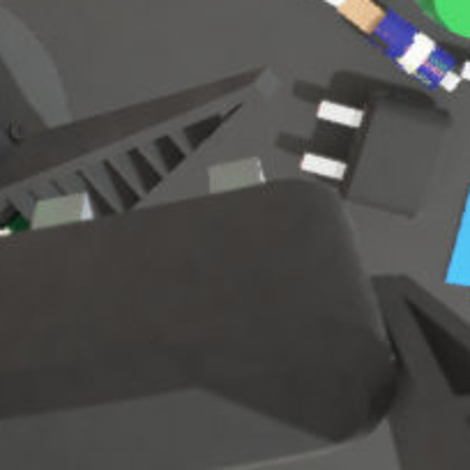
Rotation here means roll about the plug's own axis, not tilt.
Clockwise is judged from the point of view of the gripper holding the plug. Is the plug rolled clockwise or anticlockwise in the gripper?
Anticlockwise
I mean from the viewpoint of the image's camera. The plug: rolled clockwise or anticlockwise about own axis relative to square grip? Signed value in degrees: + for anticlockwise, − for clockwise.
13
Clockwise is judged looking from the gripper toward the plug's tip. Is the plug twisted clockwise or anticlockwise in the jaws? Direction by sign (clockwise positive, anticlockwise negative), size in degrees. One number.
-13
